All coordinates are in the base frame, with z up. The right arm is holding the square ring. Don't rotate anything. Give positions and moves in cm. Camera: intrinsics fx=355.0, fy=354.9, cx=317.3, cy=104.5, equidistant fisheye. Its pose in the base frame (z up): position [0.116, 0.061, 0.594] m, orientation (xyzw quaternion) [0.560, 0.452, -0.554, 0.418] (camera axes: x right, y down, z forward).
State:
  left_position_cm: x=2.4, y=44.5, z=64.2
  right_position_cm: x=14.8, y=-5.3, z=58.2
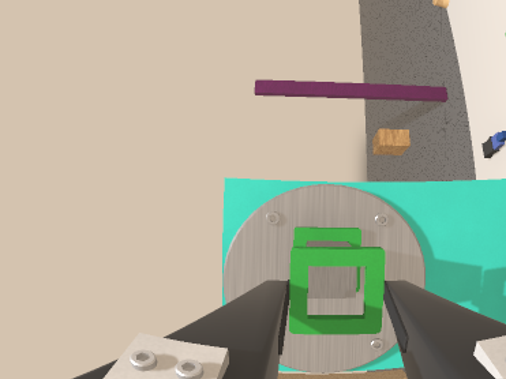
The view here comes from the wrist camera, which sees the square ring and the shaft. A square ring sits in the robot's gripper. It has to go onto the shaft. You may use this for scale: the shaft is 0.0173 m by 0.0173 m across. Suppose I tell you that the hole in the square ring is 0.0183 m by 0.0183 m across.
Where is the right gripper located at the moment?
x=14.8, y=-5.3, z=58.2

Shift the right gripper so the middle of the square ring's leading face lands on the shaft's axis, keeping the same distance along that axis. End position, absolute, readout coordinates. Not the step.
x=14.6, y=-5.3, z=58.2

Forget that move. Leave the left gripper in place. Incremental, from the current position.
x=0.0, y=0.0, z=0.0
